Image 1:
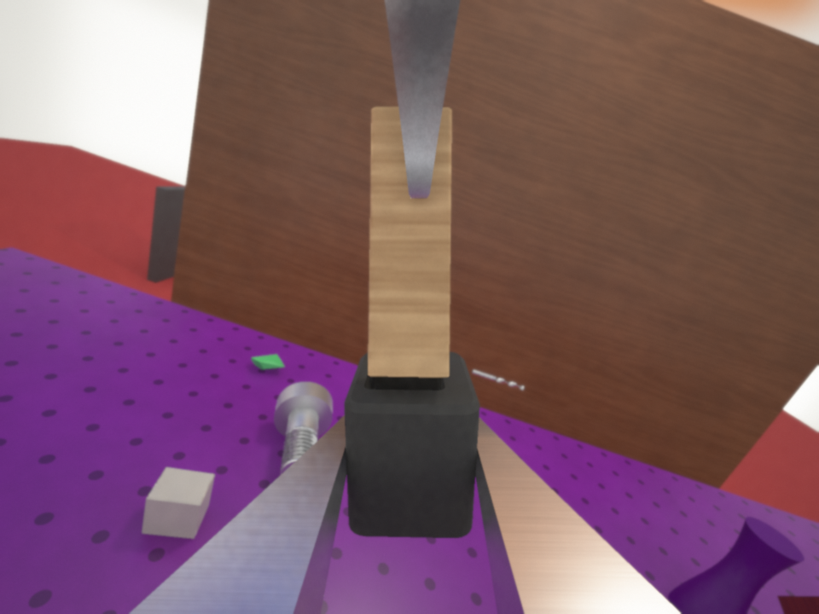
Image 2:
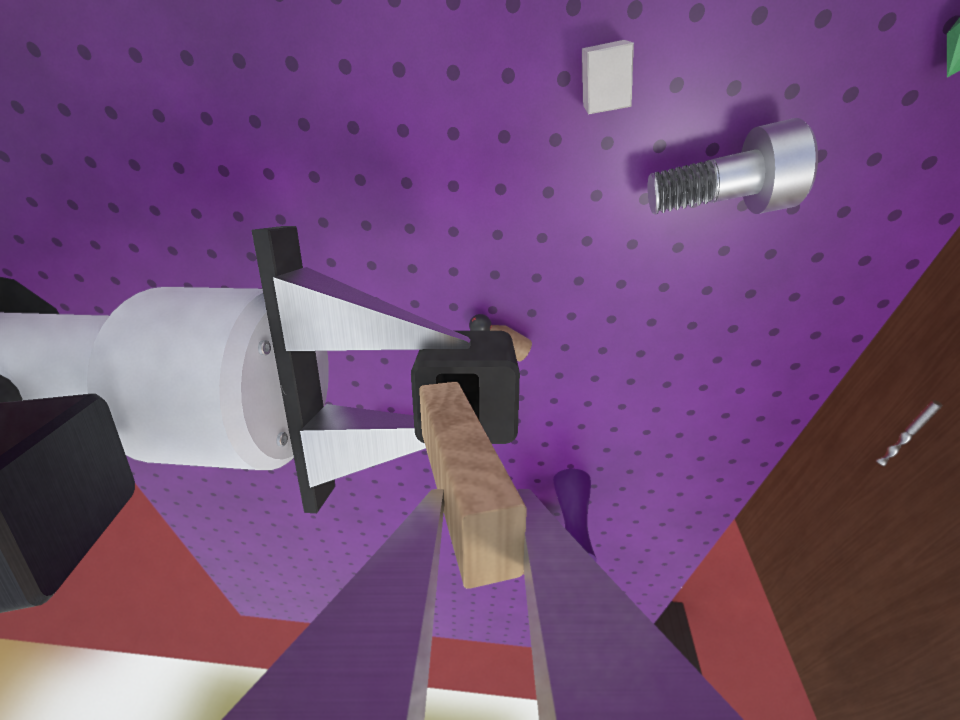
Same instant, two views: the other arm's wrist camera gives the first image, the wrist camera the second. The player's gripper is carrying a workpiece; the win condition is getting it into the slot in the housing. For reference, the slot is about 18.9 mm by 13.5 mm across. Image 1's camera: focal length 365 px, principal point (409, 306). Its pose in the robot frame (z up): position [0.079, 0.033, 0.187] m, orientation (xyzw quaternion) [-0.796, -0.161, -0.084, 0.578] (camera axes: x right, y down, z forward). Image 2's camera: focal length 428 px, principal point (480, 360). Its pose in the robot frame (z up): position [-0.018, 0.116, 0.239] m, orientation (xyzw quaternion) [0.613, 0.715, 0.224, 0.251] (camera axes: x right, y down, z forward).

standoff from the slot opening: 3.7 mm
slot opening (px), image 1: (404, 377)
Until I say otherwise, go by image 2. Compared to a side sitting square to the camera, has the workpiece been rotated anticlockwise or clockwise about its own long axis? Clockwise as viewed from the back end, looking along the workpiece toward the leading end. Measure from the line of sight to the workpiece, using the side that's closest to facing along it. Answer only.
clockwise
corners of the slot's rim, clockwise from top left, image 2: (435, 373), (479, 373), (479, 427), (437, 427)
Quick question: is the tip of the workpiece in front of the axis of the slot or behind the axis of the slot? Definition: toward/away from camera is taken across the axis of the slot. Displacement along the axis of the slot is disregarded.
behind
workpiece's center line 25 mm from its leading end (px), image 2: (457, 452)
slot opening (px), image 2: (458, 401)
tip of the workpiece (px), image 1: (408, 372)
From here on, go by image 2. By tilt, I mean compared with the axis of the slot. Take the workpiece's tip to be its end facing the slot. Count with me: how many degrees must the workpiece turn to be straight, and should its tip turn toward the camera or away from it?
2.5 degrees, toward the camera.
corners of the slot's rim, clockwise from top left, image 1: (369, 365), (441, 366), (445, 390), (363, 389)
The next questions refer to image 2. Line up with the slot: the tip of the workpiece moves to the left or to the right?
right
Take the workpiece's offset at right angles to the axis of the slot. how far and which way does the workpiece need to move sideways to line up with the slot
5.1 mm right
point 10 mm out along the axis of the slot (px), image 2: (456, 416)
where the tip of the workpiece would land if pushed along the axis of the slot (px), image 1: (408, 387)
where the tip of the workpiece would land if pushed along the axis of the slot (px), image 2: (441, 403)
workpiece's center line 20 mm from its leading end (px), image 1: (409, 285)
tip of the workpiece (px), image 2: (440, 409)
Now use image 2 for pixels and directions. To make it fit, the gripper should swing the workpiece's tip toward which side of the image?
Right
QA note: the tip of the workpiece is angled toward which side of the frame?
Left
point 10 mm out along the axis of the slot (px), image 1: (405, 338)
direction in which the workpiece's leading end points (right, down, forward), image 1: [-0.01, 1.00, -0.01]
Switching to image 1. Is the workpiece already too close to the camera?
Yes
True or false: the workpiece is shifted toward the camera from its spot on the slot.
True
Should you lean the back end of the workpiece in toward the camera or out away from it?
toward
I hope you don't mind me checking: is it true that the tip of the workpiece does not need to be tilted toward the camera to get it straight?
Yes
